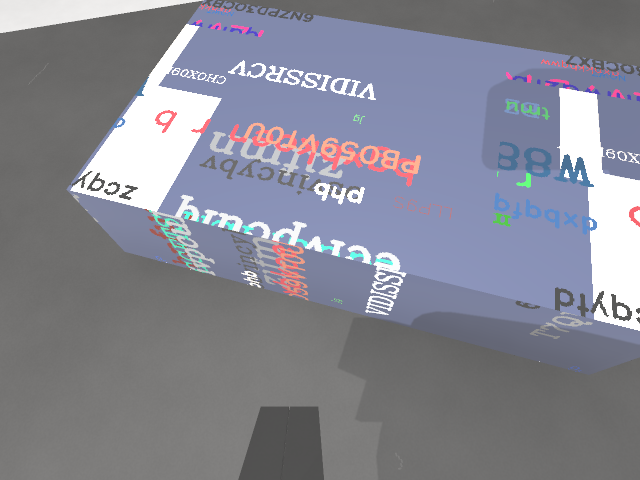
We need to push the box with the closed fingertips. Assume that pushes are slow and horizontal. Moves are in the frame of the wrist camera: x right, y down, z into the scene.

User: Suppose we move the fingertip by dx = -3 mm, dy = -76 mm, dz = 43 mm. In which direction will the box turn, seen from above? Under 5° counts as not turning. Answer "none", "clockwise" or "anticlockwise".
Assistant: clockwise
